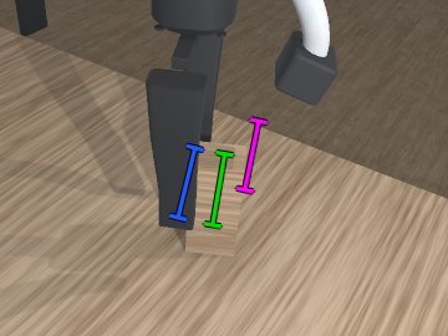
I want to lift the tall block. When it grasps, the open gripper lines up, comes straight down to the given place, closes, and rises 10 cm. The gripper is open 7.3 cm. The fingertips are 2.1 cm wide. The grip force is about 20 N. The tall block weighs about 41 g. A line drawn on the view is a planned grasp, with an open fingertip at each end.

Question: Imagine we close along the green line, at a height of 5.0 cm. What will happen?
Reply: It's held firmly, and lifts cleanly.
